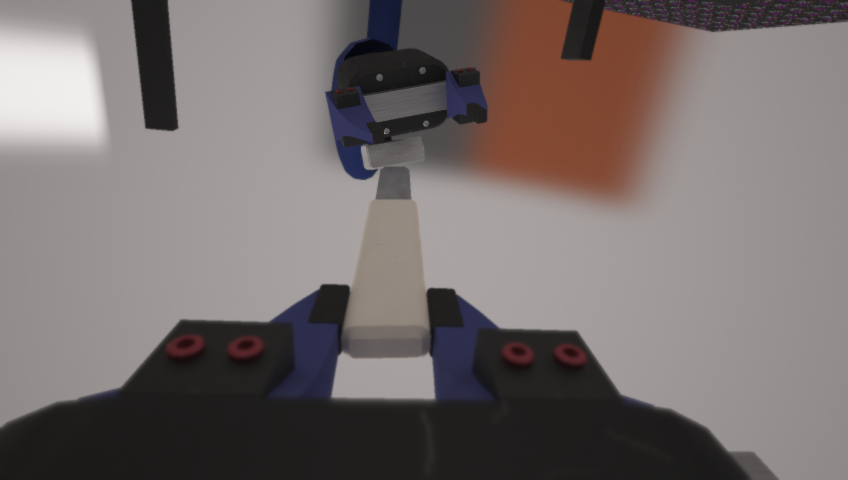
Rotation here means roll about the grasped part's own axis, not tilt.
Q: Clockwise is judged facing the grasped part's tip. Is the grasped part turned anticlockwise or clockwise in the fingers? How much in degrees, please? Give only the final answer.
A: 3° clockwise
